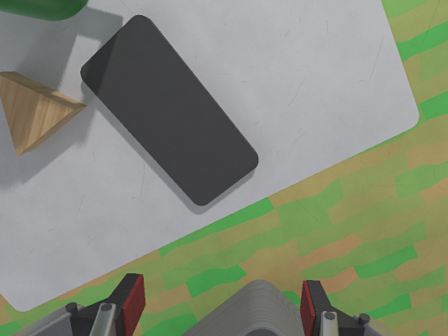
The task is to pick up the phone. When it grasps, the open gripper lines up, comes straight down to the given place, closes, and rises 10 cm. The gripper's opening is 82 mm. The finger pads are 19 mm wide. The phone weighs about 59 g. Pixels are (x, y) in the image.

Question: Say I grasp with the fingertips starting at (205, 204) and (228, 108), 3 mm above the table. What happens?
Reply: A finger hits the phone on the way in.
